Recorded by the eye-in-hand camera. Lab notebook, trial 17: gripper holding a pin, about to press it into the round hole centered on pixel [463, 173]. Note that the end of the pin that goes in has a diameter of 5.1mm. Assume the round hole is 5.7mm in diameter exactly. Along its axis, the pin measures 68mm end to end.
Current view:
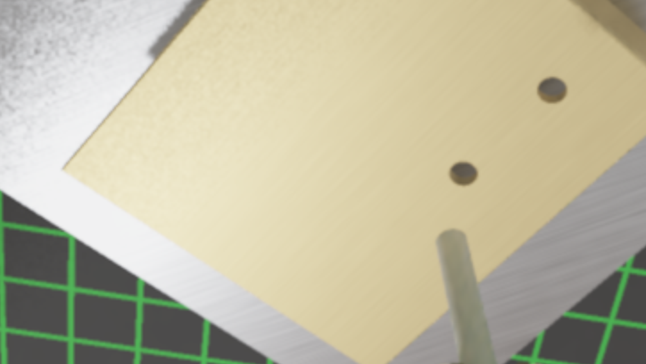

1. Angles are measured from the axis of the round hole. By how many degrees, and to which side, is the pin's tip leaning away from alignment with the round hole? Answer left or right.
12 degrees, left
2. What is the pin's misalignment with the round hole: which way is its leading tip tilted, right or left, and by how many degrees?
Left, 12 degrees
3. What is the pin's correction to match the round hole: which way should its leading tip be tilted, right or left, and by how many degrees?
Right, 12 degrees
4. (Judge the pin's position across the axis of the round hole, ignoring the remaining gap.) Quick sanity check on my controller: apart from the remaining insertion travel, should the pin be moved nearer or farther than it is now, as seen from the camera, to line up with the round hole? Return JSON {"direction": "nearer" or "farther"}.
{"direction": "farther"}
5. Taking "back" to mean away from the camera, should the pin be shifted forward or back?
back
